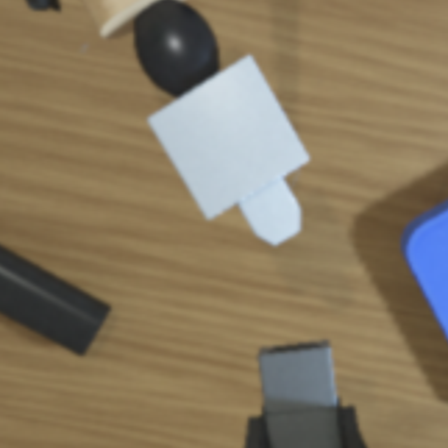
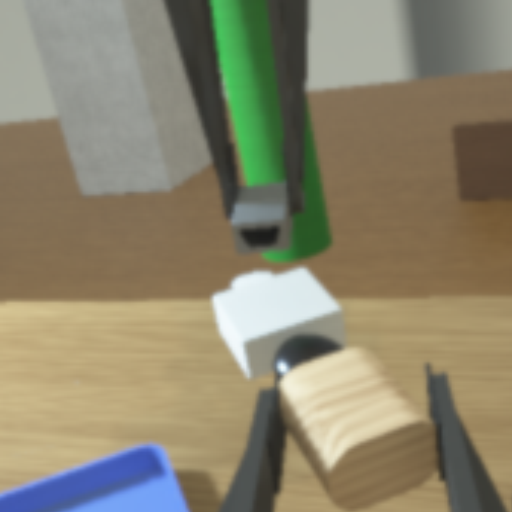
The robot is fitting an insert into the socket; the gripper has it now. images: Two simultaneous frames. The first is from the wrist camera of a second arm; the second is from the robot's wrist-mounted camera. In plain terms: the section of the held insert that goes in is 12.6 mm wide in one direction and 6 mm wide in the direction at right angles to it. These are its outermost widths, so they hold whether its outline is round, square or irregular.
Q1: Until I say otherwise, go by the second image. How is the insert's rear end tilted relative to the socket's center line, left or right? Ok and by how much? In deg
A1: Right, 22°
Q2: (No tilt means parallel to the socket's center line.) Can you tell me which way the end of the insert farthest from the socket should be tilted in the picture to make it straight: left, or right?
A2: Left
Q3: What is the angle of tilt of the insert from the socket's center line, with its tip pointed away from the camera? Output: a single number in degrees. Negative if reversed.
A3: 9
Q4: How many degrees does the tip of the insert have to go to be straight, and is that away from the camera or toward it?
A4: 9°, toward the camera
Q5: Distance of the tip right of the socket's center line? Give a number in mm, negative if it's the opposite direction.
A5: -1.8
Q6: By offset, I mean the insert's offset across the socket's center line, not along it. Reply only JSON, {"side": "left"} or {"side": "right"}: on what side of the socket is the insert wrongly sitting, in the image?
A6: {"side": "left"}
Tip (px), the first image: (287, 237)
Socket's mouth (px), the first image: (294, 347)
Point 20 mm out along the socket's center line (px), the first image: (284, 270)
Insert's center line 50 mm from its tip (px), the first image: (181, 56)
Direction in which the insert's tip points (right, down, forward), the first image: [0.51, 0.85, 0.16]
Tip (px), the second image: (248, 279)
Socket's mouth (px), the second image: (260, 237)
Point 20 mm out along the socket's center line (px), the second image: (256, 267)
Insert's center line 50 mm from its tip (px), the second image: (308, 361)
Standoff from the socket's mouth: 28.2 mm
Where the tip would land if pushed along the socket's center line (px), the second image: (255, 235)
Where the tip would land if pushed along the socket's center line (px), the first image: (300, 347)
